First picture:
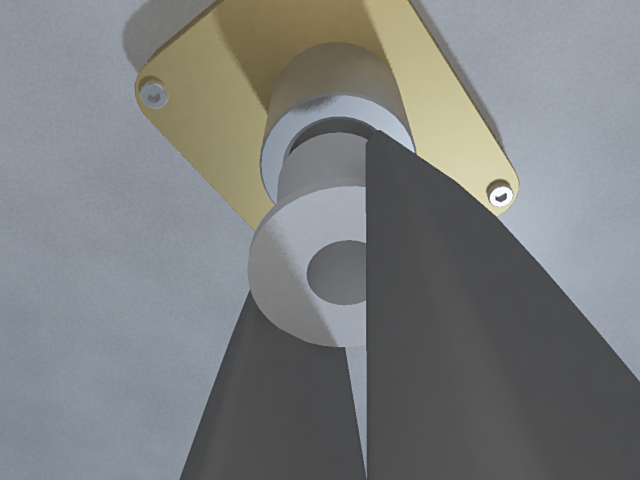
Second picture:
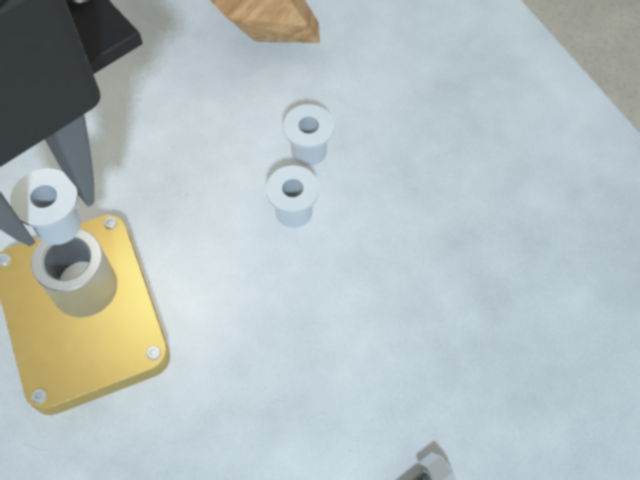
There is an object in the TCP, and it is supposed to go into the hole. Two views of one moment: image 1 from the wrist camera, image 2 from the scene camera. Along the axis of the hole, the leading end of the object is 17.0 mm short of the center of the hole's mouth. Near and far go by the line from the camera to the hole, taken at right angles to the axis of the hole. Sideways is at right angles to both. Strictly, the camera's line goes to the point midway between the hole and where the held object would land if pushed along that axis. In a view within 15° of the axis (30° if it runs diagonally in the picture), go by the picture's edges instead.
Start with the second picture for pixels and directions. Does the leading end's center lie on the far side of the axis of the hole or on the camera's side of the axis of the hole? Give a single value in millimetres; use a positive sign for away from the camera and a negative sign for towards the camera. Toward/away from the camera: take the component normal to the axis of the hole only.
4.4
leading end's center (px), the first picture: (336, 187)
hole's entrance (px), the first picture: (338, 168)
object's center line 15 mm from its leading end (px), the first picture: (343, 245)
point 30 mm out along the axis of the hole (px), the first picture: (342, 275)
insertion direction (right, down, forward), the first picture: [0.01, -0.56, 0.83]
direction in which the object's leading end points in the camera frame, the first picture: [-0.03, -0.55, 0.84]
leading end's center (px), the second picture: (58, 224)
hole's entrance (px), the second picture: (66, 258)
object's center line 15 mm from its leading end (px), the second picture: (47, 204)
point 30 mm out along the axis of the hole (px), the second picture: (42, 222)
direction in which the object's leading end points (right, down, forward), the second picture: [-0.05, 0.45, 0.89]
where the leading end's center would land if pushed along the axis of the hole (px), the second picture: (70, 244)
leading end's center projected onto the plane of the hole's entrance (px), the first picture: (334, 137)

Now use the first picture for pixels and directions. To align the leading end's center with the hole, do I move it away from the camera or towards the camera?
away

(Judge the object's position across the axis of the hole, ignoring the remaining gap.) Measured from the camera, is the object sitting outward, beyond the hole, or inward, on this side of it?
Inward
